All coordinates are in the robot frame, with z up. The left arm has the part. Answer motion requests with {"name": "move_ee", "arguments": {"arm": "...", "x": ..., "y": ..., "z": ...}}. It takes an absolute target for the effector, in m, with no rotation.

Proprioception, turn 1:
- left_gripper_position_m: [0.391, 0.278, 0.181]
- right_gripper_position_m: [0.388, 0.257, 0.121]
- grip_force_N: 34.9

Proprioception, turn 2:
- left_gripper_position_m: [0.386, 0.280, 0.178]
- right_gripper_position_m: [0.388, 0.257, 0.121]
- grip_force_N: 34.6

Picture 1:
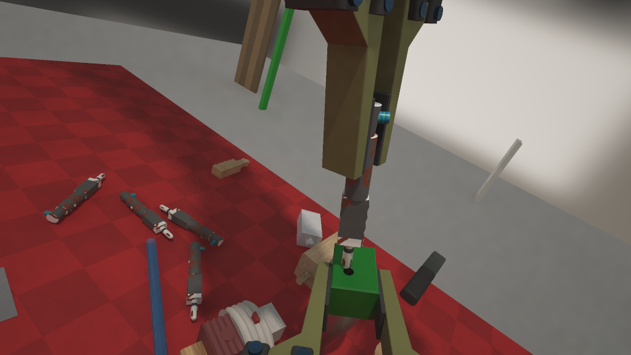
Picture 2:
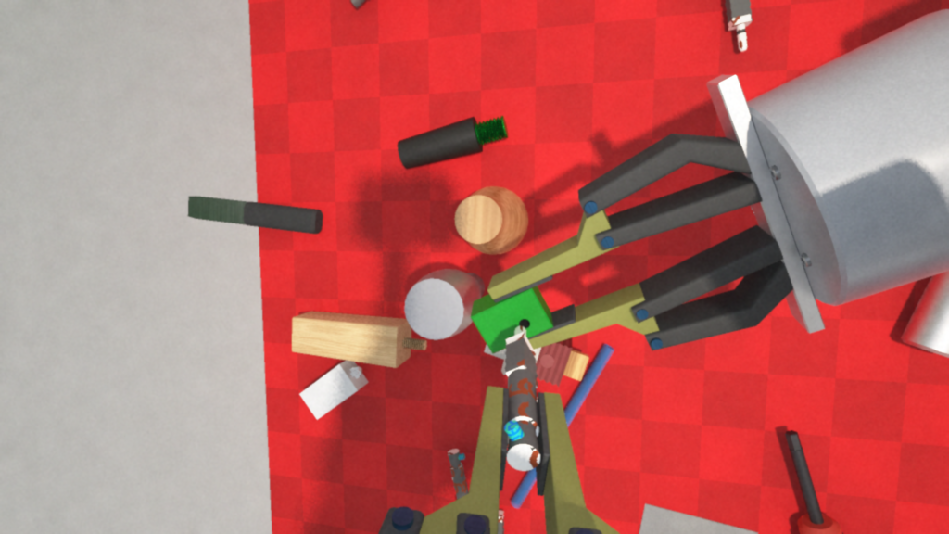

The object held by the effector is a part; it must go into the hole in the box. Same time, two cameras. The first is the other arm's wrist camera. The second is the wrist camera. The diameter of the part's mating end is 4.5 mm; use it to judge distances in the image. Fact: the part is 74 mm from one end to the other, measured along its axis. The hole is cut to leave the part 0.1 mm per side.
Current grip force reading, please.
34.6 N
